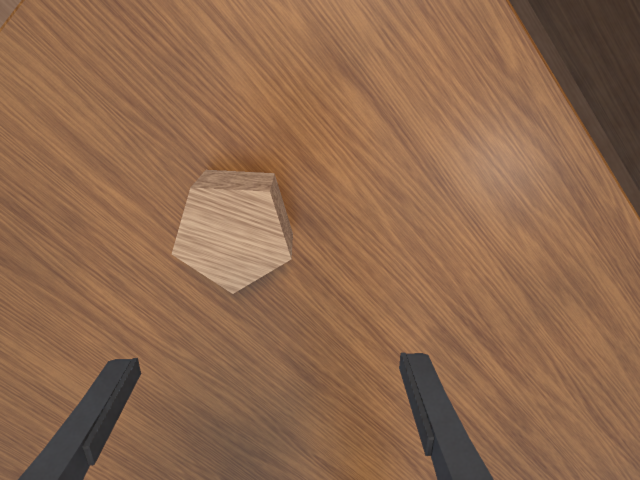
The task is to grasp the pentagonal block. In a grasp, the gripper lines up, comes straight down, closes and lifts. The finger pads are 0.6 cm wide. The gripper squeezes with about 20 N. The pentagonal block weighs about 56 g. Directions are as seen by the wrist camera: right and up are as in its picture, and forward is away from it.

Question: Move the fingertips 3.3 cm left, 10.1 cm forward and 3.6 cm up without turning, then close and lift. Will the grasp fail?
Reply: Yes
